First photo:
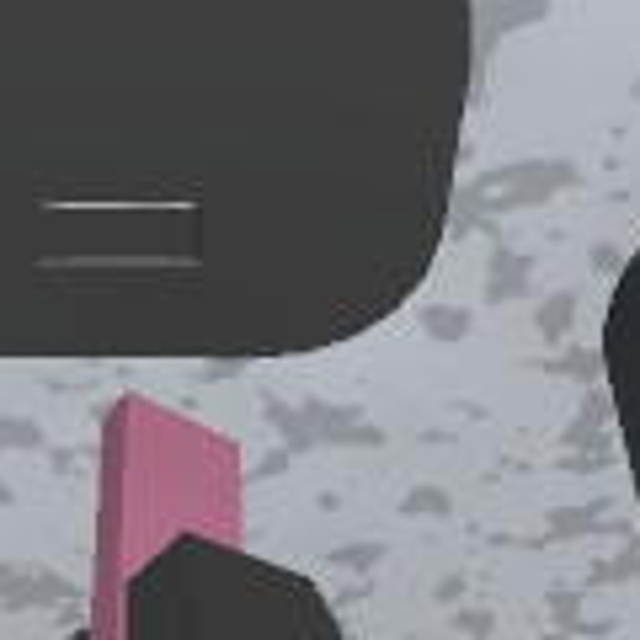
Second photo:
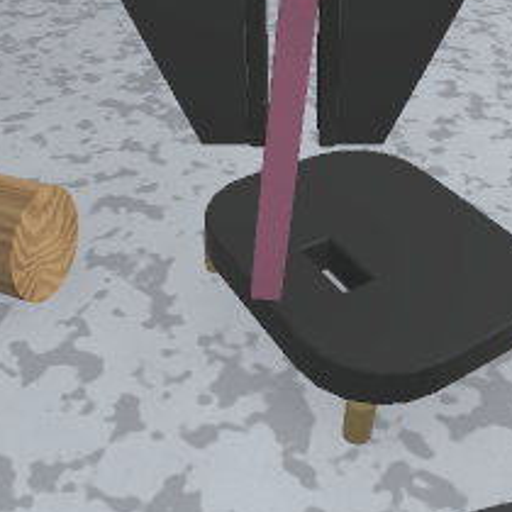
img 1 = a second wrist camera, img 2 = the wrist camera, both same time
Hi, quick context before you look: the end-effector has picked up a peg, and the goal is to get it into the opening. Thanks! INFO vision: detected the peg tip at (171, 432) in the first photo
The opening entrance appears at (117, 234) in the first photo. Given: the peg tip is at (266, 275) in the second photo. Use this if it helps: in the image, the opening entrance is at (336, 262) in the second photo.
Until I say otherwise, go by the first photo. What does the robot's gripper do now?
Tilt the peg's back end 5.9 degrees away from the camera, pivoting on its tip. Turn it 31.6 degrees counterclockwise, as seen from its back end. Shift the peg 5.2 mm left and 16.9 mm towards the camera. Then guide it straight in.
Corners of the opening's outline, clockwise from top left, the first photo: (36, 208), (196, 207), (195, 261), (40, 261)
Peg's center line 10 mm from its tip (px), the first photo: (170, 508)
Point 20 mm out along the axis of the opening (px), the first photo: (109, 401)
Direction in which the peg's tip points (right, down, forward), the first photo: [0.01, -0.76, 0.65]
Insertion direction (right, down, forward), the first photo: [0.01, -0.83, 0.56]
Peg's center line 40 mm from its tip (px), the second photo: (294, 24)
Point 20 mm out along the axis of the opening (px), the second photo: (343, 166)
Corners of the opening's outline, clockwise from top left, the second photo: (301, 247), (329, 237), (372, 278), (344, 290)
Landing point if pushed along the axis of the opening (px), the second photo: (266, 311)
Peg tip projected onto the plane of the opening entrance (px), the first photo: (171, 371)
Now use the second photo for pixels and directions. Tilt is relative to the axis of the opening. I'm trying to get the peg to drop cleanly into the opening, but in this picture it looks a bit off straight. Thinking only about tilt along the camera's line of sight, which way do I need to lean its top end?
Toward the camera
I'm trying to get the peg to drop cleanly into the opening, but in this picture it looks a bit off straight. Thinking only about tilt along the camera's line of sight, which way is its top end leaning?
Away from the camera
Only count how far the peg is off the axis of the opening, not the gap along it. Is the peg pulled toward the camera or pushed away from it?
pulled
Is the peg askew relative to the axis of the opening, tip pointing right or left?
Left
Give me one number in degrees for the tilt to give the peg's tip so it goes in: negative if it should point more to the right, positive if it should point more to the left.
-4.8°
